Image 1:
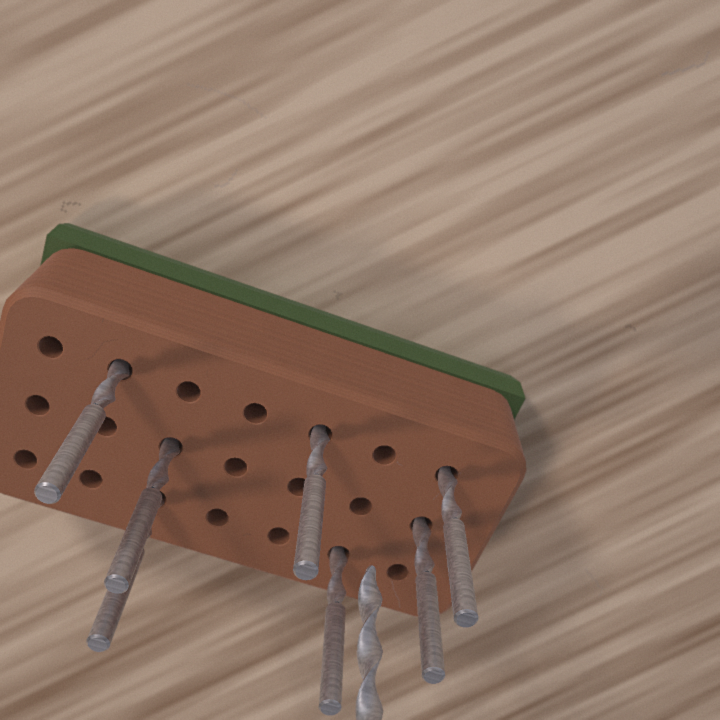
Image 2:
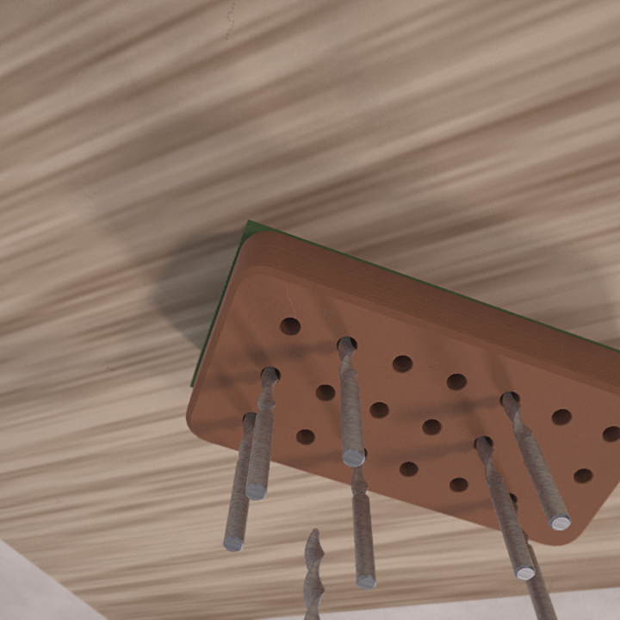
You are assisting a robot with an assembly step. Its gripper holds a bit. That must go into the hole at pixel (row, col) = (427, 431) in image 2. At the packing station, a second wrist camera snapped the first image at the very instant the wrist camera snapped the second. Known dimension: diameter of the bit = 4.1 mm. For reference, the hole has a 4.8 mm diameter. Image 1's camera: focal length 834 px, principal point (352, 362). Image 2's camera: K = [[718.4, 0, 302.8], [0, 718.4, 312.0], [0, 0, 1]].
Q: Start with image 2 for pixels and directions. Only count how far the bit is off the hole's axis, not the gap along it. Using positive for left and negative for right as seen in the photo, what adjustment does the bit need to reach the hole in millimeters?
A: -29 mm
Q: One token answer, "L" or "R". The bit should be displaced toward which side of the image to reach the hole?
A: R
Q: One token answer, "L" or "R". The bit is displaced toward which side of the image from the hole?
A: L
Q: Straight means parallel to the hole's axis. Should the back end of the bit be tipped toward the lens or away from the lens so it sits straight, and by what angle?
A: Away from the lens, 7°
